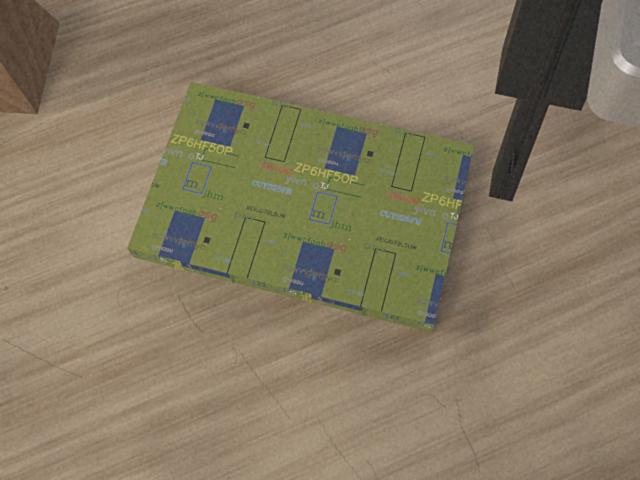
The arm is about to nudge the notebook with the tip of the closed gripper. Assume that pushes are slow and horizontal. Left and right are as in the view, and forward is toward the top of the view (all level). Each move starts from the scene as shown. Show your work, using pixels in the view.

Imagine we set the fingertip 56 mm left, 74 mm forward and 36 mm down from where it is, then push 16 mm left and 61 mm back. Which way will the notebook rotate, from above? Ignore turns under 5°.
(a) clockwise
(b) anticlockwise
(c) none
Center of mass: [305, 200]
Path: [372, 91] to [343, 194]
Looking along the push, its line passes 18 mm left of the center of mass.
Pushing on the left turns it clockwise.
Answer: a

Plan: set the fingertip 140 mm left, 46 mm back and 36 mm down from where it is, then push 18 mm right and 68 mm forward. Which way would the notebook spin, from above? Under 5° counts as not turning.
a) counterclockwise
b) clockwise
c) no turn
Center of mass: [305, 200]
Path: [201, 308] to [244, 180]
Looking along the push, its line passes 33 mm left of the center of mass.
Pushing on the left turns it clockwise.
Answer: b
